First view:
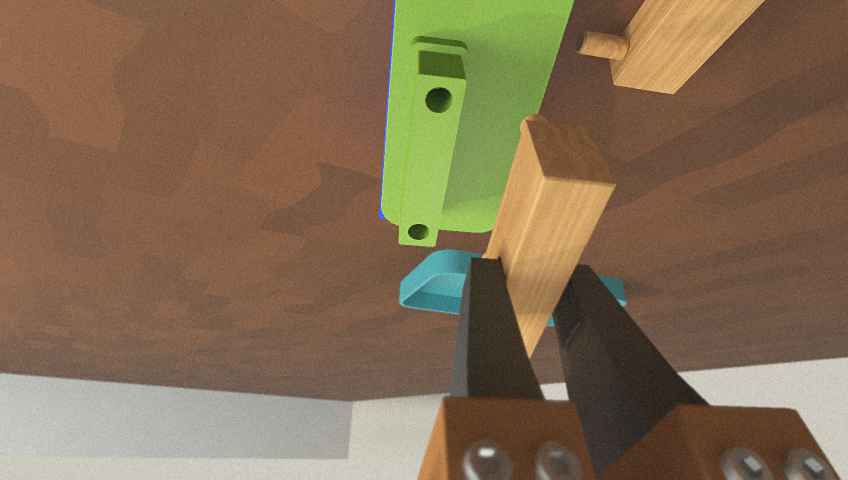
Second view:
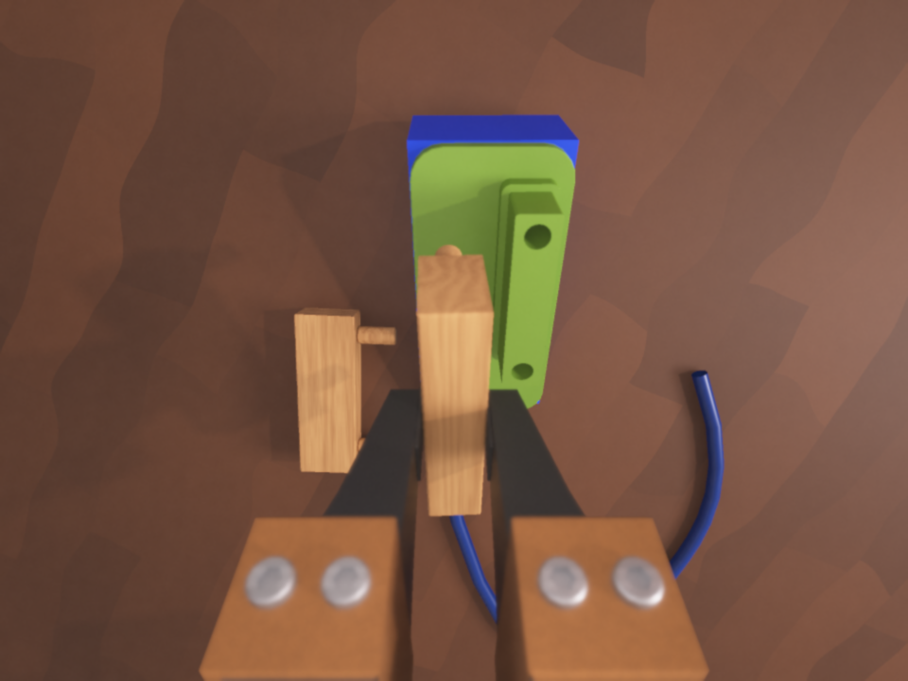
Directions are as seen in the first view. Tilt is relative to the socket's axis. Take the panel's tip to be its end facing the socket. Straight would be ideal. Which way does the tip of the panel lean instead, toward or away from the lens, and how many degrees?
Away from the lens, 2°

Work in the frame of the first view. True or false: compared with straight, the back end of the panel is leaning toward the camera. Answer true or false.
true

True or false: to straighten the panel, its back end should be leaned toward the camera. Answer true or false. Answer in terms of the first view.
false

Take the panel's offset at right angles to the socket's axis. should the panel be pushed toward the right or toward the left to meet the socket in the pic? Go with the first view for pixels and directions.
toward the left

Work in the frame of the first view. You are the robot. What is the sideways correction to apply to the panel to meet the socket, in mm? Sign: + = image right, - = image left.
-21.4 mm

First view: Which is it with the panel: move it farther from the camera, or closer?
Move it closer to the camera, 6.2 mm.
